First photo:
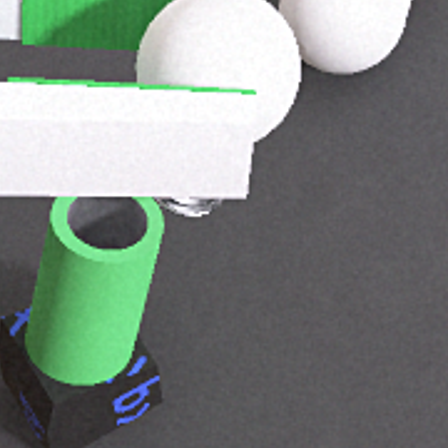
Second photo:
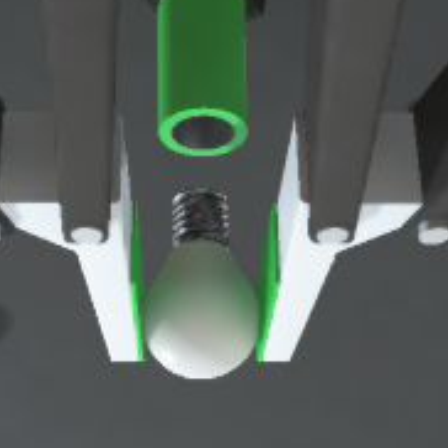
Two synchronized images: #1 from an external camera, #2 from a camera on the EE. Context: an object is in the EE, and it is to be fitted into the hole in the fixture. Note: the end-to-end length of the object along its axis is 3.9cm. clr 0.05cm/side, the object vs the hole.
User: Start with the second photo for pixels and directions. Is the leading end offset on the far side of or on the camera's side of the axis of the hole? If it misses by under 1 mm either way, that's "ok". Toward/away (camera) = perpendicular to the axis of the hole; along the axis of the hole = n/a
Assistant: far side

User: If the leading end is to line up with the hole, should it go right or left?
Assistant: right

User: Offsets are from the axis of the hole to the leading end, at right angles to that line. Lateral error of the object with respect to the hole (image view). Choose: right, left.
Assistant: Left
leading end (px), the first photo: [186, 191]
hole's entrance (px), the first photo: [107, 219]
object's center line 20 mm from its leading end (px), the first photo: [210, 100]
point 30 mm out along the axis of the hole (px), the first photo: [139, 83]
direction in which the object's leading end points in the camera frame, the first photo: [-0.26, 0.79, 0.56]
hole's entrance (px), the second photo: [203, 133]
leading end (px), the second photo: [200, 199]
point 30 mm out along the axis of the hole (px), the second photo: [204, 273]
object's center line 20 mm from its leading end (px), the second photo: [200, 288]
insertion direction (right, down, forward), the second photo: [-0.01, -0.98, 0.21]
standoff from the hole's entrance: 9 mm
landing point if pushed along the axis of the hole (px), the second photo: [199, 161]
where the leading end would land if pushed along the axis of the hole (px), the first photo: [176, 229]
